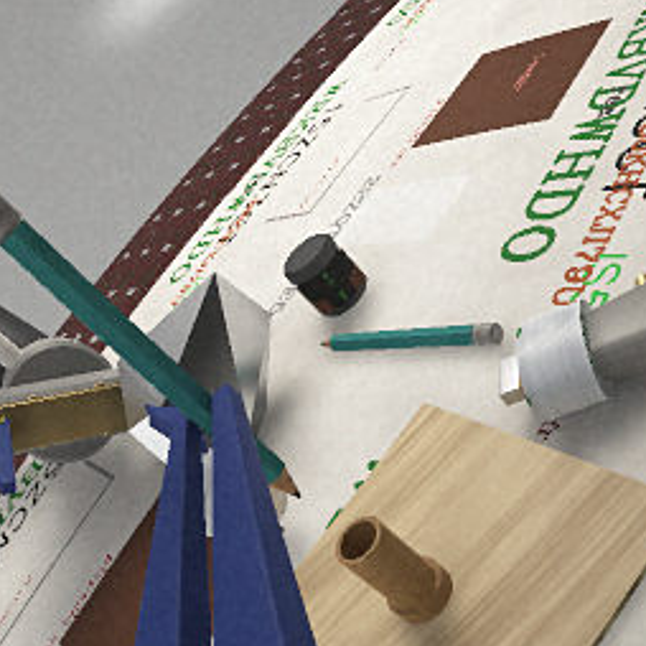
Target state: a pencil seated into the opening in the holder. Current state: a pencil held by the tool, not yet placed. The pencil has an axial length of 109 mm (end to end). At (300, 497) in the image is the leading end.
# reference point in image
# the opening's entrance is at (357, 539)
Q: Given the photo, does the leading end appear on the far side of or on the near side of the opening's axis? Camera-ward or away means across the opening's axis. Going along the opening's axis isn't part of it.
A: near side
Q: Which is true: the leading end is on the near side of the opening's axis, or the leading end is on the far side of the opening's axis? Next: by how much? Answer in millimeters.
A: 1.9 mm to the near side
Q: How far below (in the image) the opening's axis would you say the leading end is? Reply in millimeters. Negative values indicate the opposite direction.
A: 0.9
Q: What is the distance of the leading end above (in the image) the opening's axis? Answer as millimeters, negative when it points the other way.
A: -0.9
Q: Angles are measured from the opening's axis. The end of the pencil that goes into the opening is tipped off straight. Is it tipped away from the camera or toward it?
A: toward
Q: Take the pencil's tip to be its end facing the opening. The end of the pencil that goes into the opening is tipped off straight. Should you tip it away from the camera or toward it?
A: away
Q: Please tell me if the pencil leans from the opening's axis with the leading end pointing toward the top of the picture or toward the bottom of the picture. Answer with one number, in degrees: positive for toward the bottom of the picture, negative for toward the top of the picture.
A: 2
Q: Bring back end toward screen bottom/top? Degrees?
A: Toward screen bottom, 2°
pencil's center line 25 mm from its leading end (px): (235, 439)
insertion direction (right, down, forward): [0.63, 0.58, 0.51]
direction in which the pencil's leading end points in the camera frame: [0.63, 0.62, 0.48]
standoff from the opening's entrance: 25.9 mm
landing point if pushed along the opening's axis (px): (358, 545)
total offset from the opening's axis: 2.1 mm
